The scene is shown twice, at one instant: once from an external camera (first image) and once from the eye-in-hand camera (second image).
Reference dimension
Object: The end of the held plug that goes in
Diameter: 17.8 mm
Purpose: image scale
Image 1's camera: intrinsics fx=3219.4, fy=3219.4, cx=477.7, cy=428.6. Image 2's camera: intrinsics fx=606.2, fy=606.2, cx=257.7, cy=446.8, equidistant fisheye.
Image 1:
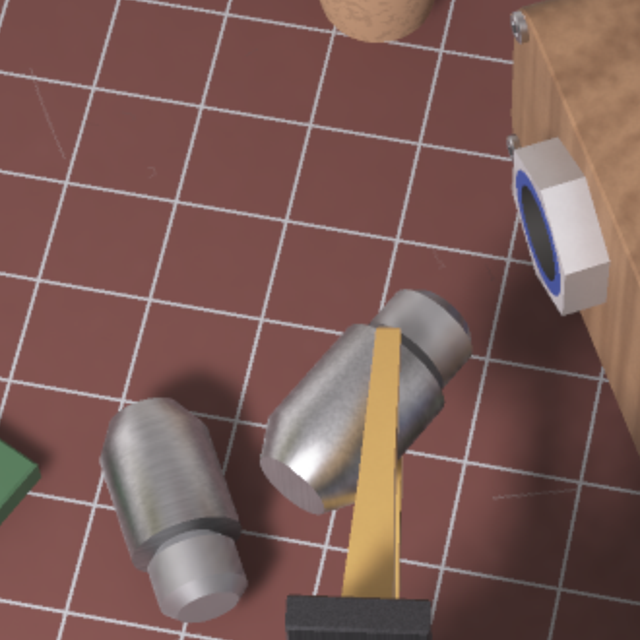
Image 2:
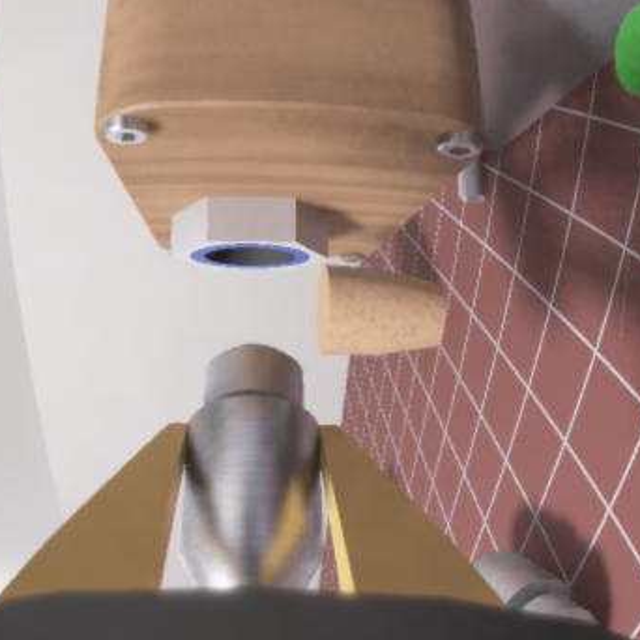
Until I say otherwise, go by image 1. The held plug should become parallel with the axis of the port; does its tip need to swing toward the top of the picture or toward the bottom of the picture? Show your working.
Tip at (442, 314)
30 mm back along its center line: (340, 431)
If it were straight, that would be at (285, 362)
The difference has a component of 80.7 px toward the bottom of the picture
At about 5.57 px/mm, that's 80.7 / 5.57 = 14.5 mm
Its back end leans asin(14.5 / 30) = 29° that way, so its tip points toward the top of the picture
Answer: Down
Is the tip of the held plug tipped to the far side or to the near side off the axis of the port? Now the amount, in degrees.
Far side, 17°
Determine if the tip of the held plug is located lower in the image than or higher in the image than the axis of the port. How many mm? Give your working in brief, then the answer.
Tip at (442, 314), port at (538, 233)
Gap along the axis ≈ 22.0 mm
Pushed straight in, it lands at (556, 279)
Its miss has a component of 49.8 px toward the bottom of the picture
Scale that way ≈ 5.45 px/mm
Offset = 49.8 / 5.45 = 9.1 mm
Answer: Lower, 9.1 mm
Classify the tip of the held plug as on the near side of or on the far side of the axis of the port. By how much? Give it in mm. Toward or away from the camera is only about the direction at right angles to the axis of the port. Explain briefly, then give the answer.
Image 1: tip at (442, 314), port at (538, 233)
Image 2: tip at (254, 363), port at (249, 256)
Let g be the gap along the axis, d the offset away from image 1's camera, and s the offset downward in image 1
s ≈ 9.1 mm
In image 1 it looks 20.9 mm out along the axis: 0.98 g + 0.18 d = 20.9
In image 2 it looks 1.1 mm across the axis (right is positive): 0.88 d + 0.47 s = 1.1
Solving: g = 22.0 mm, d = -3.6 mm
Answer: Near side, 3.6 mm
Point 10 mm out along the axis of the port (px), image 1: (487, 248)
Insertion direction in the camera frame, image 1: [0.94, -0.29, 0.15]
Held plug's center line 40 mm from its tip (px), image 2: (251, 578)
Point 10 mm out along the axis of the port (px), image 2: (249, 305)
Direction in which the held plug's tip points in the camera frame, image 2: [0.01, -0.89, 0.46]
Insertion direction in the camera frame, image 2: [0.01, -0.99, -0.11]
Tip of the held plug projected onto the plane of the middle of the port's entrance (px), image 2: (255, 246)
